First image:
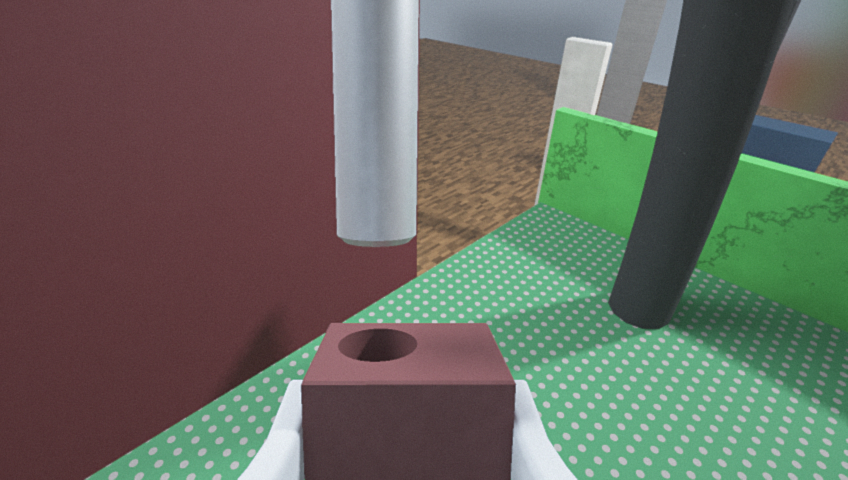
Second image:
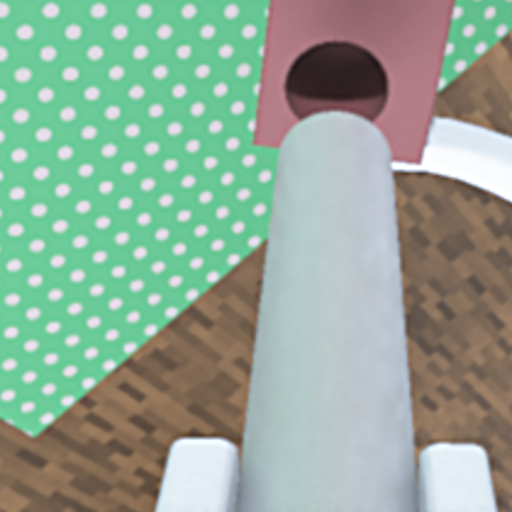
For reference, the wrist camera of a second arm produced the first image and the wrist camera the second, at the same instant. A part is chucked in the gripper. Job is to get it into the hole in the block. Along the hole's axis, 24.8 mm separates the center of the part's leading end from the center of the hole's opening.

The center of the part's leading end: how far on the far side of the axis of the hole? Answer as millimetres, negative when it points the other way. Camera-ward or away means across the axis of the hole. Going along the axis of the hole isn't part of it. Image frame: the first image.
0.0

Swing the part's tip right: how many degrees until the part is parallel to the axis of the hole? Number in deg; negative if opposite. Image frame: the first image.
0

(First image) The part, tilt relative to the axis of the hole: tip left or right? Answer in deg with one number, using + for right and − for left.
0
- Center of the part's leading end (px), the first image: (376, 240)
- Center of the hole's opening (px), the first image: (378, 343)
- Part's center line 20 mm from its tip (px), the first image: (376, 149)
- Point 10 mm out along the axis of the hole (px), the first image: (377, 303)
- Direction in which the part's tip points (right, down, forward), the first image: [-0.01, 0.98, 0.18]
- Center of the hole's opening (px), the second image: (336, 88)
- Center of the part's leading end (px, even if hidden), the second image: (335, 157)
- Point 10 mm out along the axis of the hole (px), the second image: (336, 114)
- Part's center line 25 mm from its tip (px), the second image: (333, 248)
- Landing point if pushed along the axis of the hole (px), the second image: (336, 89)
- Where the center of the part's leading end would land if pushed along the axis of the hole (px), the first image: (377, 343)
